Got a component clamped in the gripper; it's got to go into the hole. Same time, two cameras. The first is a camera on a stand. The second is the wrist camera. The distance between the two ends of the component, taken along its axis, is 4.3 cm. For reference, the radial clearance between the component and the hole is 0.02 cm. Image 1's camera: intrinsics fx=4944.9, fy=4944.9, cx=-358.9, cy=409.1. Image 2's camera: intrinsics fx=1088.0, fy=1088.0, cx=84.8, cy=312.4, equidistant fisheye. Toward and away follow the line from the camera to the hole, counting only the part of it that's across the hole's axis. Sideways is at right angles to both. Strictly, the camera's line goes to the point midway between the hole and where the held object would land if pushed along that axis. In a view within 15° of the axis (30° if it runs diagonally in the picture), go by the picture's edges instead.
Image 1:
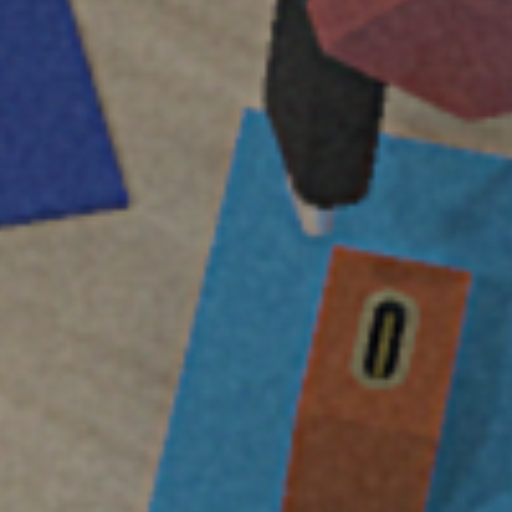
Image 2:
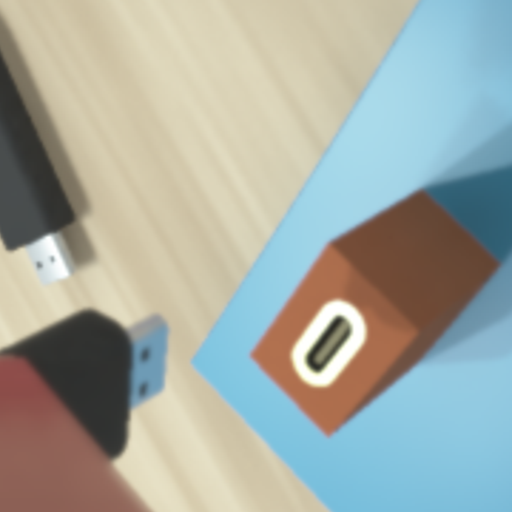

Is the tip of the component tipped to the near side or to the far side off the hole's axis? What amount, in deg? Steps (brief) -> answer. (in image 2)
If it were straight, the component would be seen about 49° from end-on
It's seen about 48° from end-on
Its rear end leans 49 - 48 = 1° to the near side, so its tip points to the far side
Final answer: 1° to the far side
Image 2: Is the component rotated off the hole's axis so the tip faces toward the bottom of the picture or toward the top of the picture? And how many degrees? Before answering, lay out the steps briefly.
Tip at (157, 353)
10 mm back along its center line: (80, 396)
If it were straight, that would be at (80, 398)
The difference has a component of 1.1 px toward the top of the picture
At about 11.91 px/mm, that's 1.1 / 11.91 = 0.1 mm
Its rear end leans asin(0.1 / 10) = 1° that way, so its tip points toward the bottom of the picture
Final answer: 1° down
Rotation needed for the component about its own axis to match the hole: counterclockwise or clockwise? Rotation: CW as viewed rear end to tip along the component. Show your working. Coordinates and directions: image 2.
Across its tip, its midline runs from (155, 391) to (160, 313)
Matched to the hole, that would run from (140, 380) to (175, 324)
So it's rolled about 26° counterclockwise
Final answer: Clockwise
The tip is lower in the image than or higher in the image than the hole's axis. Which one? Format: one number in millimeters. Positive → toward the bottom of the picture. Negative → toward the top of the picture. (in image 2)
-8.0
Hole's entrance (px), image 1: (385, 339)
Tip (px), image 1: (307, 199)
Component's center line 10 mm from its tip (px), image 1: (319, 122)
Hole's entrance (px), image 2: (328, 344)
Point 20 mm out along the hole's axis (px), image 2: (202, 432)
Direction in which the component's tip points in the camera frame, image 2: [0.69, -0.34, 0.64]
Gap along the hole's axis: 17.4 mm
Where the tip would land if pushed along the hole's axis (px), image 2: (270, 286)
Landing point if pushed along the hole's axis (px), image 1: (289, 321)
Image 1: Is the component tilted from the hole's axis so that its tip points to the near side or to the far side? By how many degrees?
1° to the near side
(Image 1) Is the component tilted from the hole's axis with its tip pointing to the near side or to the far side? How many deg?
1° to the near side
